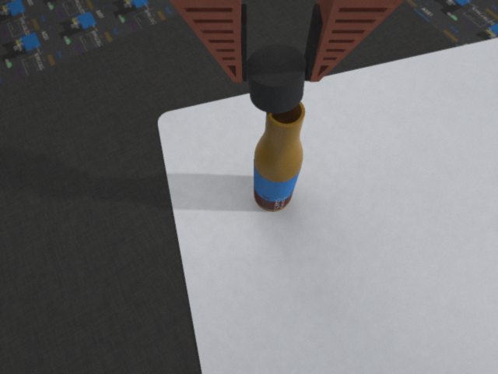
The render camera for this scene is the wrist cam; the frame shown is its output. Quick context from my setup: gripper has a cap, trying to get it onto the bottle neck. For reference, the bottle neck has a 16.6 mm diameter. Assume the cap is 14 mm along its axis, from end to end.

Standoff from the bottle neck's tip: 8 mm
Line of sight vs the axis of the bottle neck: 37°
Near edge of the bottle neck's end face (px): (283, 126)
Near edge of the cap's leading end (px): (273, 114)
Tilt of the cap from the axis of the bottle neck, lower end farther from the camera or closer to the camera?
Closer
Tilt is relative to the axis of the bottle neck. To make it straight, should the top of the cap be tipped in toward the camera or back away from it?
It should be tipped 4 degrees in toward the camera.
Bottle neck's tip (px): (285, 110)
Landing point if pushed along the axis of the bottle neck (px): (275, 105)
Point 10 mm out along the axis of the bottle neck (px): (288, 94)
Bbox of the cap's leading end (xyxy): [250, 74, 303, 114]
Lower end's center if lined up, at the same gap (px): (287, 97)
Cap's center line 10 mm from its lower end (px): (276, 73)
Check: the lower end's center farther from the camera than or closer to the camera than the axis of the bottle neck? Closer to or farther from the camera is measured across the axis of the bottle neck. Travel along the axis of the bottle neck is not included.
Farther
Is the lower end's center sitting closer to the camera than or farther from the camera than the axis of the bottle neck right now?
Farther
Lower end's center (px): (276, 93)
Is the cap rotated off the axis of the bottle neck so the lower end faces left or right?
Right
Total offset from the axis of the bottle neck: 5 mm
